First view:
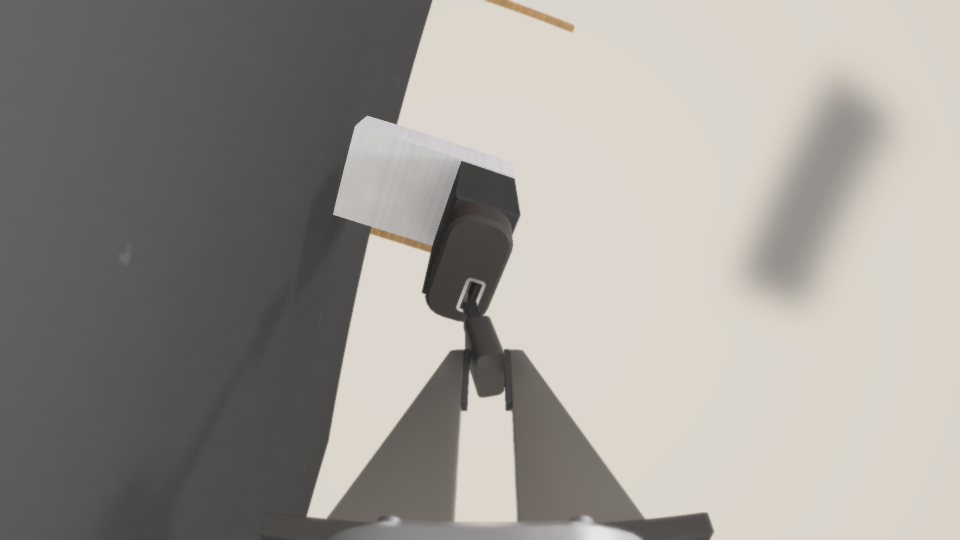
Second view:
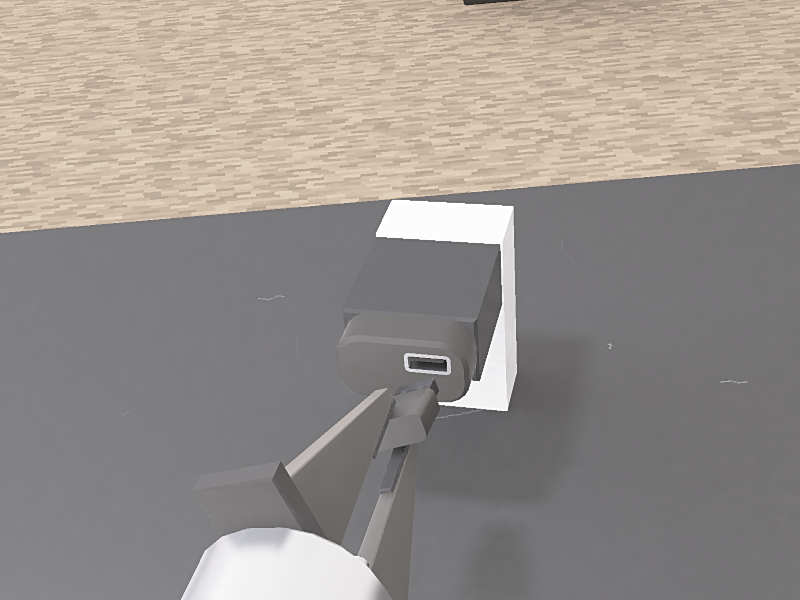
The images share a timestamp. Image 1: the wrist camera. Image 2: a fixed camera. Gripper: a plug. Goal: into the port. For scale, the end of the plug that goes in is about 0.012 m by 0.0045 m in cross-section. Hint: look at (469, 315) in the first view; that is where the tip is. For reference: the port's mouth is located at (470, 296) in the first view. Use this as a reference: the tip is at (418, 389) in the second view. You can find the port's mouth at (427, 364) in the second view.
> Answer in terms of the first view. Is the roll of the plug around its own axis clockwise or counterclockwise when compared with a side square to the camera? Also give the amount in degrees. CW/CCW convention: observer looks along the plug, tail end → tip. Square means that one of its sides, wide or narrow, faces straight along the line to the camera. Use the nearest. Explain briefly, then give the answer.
Across its tip, its midline runs from (463, 316) to (476, 314)
Square to the camera, that would run from (463, 317) to (475, 312)
So it's rolled about 14° clockwise
Answer: 14 degrees clockwise
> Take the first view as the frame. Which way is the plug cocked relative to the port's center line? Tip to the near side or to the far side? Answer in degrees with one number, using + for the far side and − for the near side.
-4
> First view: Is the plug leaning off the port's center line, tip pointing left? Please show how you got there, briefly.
Tip at (469, 315)
30 mm back along its center line: (490, 374)
If it were straight, that would be at (466, 370)
The difference has a component of 24.7 px right
At about 3.37 px/mm, that's 24.7 / 3.37 = 7.3 mm
Its tail end leans asin(7.3 / 30) = 14° that way, so its tip points left
Answer: Yes
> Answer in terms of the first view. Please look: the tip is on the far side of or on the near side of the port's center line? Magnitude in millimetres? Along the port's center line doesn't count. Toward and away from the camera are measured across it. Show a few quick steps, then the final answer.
The first view: tip at (469, 315), port at (470, 296)
The second view: tip at (418, 389), port at (427, 364)
Let g be the gap along the axis, d the offset away from the first view's camera, and s the offset to the right in the first view
s ≈ 0.0 mm
In the first view it looks 6.4 mm out along the axis: 0.51 g + 0.86 d = 6.4
In the second view it looks 8.0 mm out along the axis: 0.64 g - 0.43 d - 0.63 s = 8.0
Solving: g = 12.5 mm, d = 0.0 mm
Answer: 0.0 mm
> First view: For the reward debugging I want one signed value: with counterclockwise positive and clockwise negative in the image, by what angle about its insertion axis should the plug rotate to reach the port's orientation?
-20°
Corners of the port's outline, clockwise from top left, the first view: (469, 280), (482, 284), (471, 311), (459, 308)
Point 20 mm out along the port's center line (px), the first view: (468, 327)
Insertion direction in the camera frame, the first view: [0.01, -0.47, 0.88]
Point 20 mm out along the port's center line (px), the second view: (412, 404)
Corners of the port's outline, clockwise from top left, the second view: (407, 356), (446, 359), (447, 371), (408, 368)
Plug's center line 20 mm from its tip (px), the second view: (402, 417)
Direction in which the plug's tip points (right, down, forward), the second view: [0.24, -0.34, 0.91]
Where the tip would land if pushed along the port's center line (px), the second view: (427, 364)
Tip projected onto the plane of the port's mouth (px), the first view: (470, 296)
